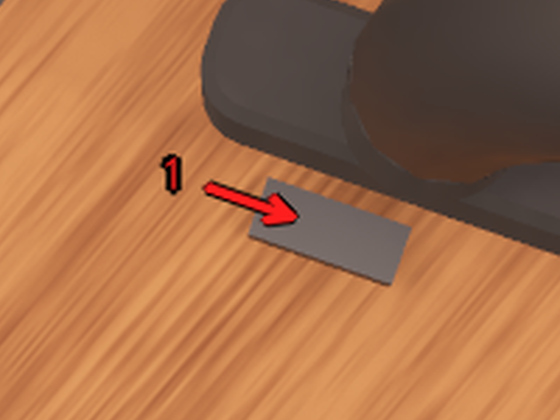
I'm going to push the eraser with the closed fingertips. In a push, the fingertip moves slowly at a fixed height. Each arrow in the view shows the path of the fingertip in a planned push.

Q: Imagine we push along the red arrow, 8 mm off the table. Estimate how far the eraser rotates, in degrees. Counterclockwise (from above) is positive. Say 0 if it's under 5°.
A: 0
